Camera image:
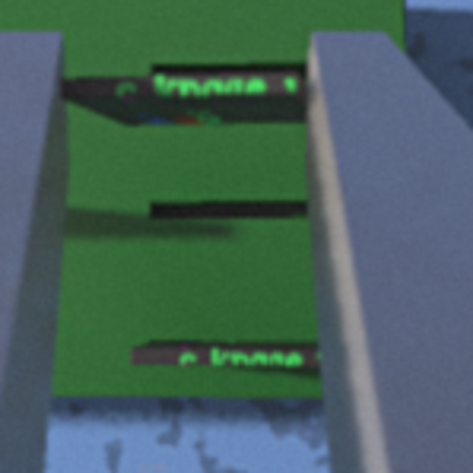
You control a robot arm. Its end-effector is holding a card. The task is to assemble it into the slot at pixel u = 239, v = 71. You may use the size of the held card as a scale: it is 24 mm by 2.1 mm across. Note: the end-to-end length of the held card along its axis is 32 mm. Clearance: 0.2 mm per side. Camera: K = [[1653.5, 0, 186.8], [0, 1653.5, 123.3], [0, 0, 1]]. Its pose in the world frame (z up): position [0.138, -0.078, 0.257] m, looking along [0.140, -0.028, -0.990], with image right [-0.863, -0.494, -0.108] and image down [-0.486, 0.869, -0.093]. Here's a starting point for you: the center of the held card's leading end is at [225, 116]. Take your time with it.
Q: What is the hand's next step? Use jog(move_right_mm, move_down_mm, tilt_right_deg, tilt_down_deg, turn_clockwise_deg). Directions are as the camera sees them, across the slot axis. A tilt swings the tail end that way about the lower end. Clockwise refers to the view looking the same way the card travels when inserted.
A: jog(-0.5, -8.8, 4, 0, 0)
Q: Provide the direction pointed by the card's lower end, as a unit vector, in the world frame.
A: [-0.06, -0.04, -1.00]
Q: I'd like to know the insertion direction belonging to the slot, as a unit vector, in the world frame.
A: [0.00, 0.00, -1.00]
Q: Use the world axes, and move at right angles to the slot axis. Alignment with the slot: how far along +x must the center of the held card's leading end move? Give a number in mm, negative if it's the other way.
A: 4.9
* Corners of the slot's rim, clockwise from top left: [150, 63], [329, 61], [329, 80], [150, 82]
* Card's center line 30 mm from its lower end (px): [178, 87]
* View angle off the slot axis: 8°
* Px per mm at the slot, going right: 7.3
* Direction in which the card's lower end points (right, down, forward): [0.18, 0.09, 0.98]
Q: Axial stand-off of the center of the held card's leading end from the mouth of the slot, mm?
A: Unclear from nearly end-on: about 18 to 42 mm. A side view would settle it.
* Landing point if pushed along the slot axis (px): [243, 136]
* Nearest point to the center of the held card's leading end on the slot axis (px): [220, 41]
